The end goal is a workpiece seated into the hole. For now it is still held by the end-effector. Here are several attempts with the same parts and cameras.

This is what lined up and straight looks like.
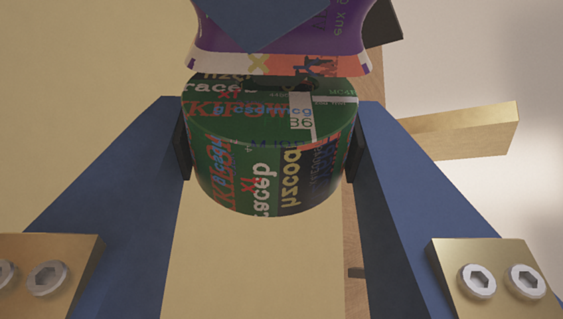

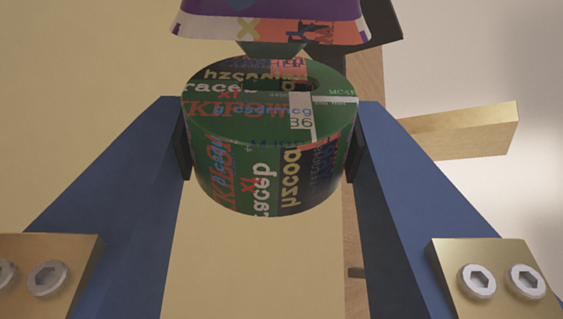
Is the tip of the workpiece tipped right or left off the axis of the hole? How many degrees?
0°

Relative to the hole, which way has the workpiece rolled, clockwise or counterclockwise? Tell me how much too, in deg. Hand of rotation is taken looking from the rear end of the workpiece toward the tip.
0°
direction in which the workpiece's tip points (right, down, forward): [-0.04, 0.74, 0.67]

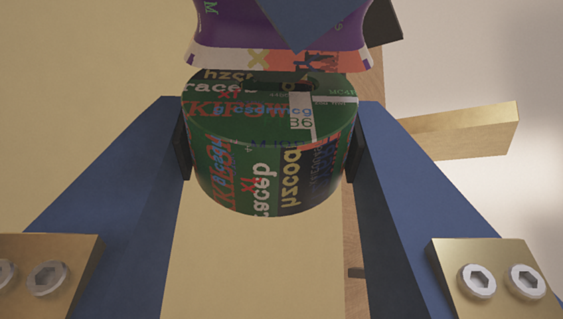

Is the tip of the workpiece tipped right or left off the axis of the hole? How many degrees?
0°

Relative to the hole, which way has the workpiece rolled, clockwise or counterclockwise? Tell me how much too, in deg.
0°
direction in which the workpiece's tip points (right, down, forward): [-0.04, 0.74, 0.67]

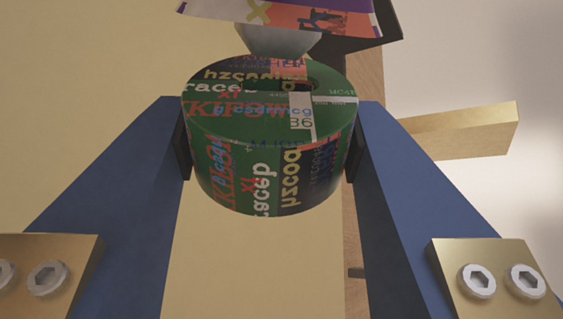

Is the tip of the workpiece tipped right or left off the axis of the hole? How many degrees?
left, 5°

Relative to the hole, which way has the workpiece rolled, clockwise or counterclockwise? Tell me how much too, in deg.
0°
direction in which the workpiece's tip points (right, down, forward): [-0.12, 0.84, 0.53]

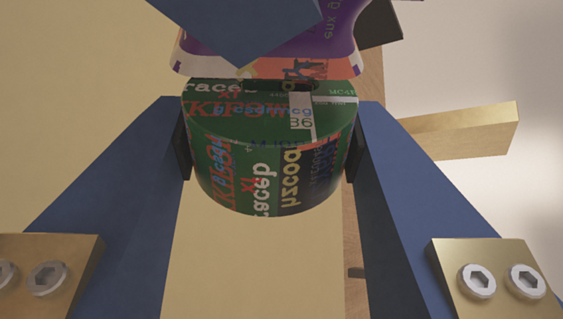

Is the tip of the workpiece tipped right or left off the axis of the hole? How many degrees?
left, 1°

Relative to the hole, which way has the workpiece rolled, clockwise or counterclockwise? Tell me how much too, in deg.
counterclockwise, 2°
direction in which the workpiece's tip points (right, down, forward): [-0.05, 0.65, 0.76]

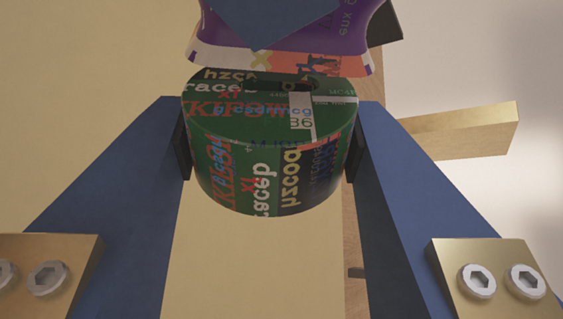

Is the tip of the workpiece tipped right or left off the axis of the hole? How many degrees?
left, 3°

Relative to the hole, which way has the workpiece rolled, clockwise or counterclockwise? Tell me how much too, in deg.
0°
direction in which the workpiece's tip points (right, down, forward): [-0.09, 0.72, 0.69]

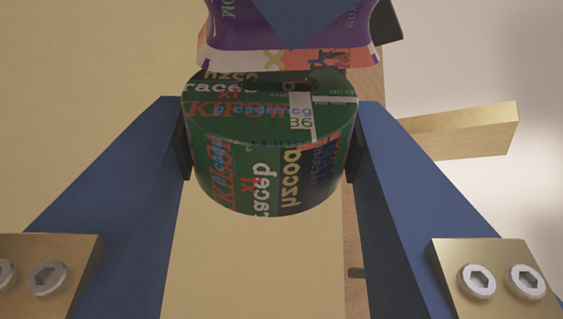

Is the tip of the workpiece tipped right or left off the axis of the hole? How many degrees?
0°

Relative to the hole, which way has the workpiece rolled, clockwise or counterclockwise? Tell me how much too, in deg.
counterclockwise, 8°
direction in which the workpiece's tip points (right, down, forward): [-0.04, 0.74, 0.67]

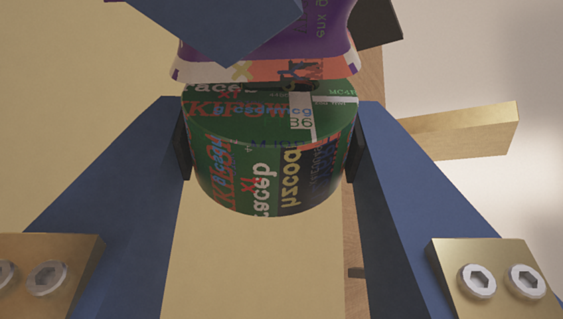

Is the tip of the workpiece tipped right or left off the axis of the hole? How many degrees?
right, 4°

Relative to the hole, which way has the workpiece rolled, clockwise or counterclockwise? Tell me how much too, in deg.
0°
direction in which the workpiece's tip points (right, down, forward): [0.03, 0.70, 0.71]
